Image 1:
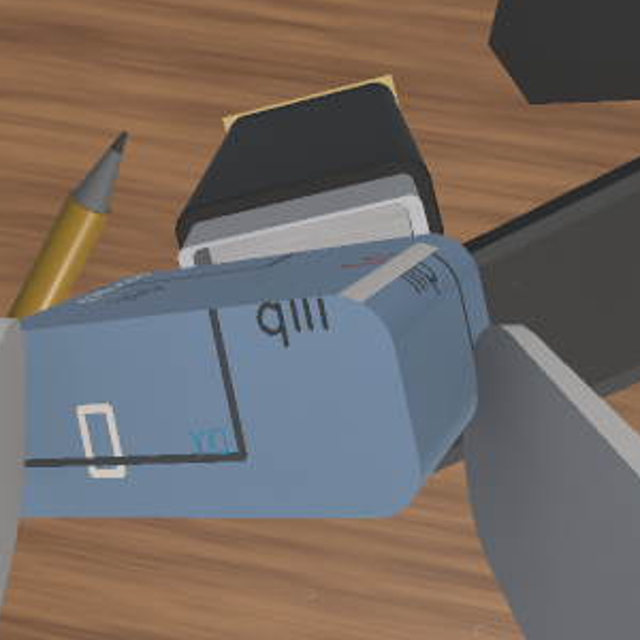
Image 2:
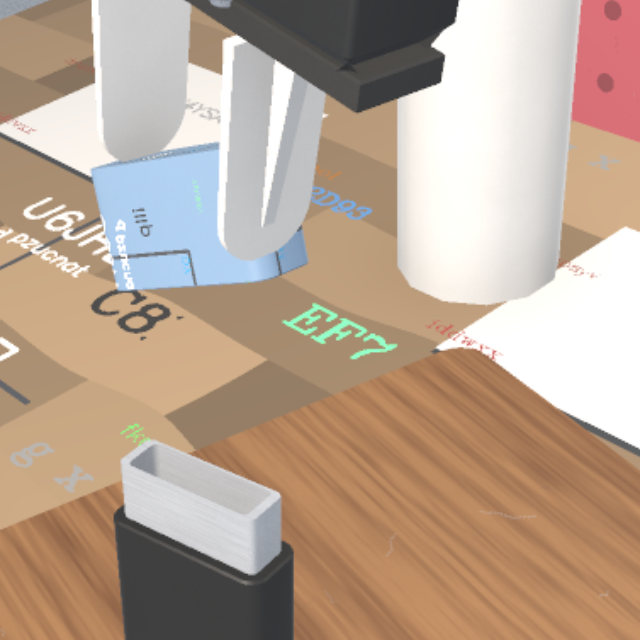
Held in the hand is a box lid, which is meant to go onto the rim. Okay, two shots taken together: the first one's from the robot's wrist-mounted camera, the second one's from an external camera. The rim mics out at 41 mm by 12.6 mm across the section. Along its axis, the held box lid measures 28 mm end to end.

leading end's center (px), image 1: [283, 334]
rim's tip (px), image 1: [304, 258]
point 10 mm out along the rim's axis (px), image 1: [303, 276]
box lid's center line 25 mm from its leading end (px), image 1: [174, 405]
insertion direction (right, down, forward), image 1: [0.15, -0.16, 0.97]
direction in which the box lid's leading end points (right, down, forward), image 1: [0.50, -0.09, 0.86]
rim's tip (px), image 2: [198, 477]
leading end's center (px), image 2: [209, 276]
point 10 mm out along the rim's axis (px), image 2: [197, 444]
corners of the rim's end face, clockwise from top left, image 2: [117, 462], [149, 437], [283, 494], [252, 521]
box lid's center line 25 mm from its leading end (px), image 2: [186, 165]
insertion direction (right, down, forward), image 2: [0.07, 0.82, 0.56]
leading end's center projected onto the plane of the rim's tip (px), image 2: [216, 465]
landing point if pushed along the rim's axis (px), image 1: [297, 219]
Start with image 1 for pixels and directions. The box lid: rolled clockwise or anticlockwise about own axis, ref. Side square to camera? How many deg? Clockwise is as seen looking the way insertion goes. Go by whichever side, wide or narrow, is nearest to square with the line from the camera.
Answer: clockwise, 24°
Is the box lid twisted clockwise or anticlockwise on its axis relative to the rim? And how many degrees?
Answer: clockwise, 1°
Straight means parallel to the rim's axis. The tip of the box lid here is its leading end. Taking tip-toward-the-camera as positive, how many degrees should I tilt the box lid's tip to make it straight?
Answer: 2 degrees
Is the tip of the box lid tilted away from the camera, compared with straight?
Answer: Yes
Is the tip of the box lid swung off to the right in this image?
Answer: Yes.
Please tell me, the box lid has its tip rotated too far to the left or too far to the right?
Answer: Too far to the right.
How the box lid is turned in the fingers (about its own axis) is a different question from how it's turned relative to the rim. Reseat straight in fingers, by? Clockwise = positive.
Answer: +15°
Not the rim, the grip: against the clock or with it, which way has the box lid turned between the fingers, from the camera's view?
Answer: against
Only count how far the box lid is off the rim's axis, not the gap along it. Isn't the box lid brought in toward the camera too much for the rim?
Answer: Yes
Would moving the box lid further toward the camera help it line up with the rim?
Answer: No
